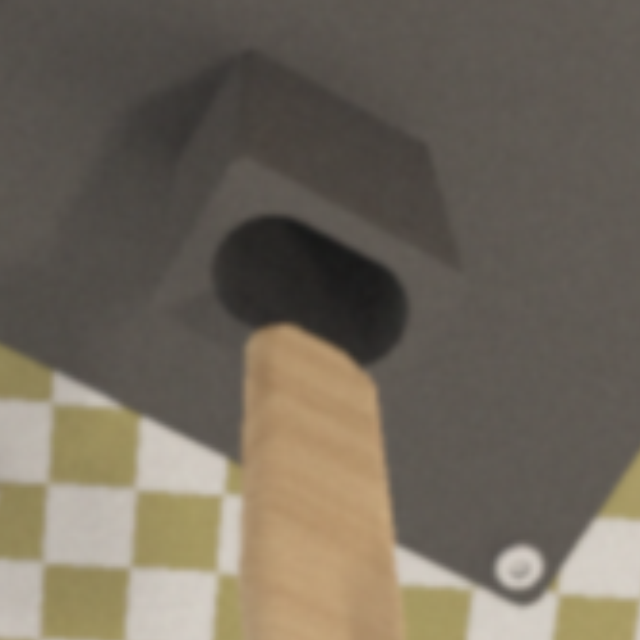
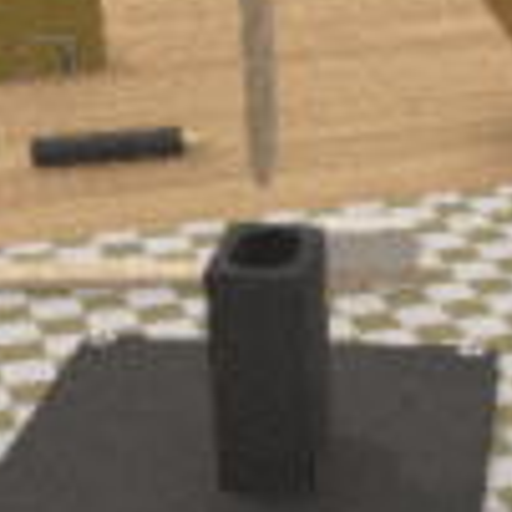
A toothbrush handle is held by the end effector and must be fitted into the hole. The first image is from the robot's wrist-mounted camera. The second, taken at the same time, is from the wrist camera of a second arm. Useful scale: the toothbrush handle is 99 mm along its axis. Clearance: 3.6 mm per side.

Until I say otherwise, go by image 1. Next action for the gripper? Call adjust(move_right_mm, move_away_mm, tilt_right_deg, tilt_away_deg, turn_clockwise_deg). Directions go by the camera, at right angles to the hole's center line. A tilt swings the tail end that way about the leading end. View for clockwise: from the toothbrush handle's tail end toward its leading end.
adjust(0.3, -0.4, 0, 0, 0)
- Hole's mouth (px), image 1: (310, 292)
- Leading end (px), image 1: (310, 350)
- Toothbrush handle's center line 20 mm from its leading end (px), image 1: (315, 469)
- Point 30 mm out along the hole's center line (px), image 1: (319, 456)
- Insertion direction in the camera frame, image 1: [-0.04, -0.24, 0.97]
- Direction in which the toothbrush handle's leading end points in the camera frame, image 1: [-0.04, -0.24, 0.97]
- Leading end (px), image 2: (265, 181)
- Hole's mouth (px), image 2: (265, 248)
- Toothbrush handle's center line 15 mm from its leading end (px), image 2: (260, 86)
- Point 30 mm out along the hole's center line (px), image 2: (255, 60)
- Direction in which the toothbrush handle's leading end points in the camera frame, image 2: [0.00, 0.88, 0.48]
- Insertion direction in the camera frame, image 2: [0.00, 0.88, 0.48]
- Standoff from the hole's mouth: 11.1 mm
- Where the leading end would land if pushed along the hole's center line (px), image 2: (269, 248)
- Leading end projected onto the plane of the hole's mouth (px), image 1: (307, 297)
